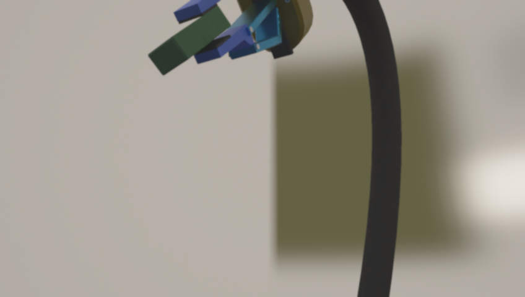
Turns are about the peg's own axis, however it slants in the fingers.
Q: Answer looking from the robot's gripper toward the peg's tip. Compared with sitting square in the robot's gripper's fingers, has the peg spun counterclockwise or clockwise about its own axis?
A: clockwise
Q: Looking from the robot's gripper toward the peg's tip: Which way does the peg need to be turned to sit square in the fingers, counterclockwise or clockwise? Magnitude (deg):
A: counterclockwise, 13°
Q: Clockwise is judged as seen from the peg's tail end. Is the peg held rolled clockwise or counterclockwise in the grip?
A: clockwise
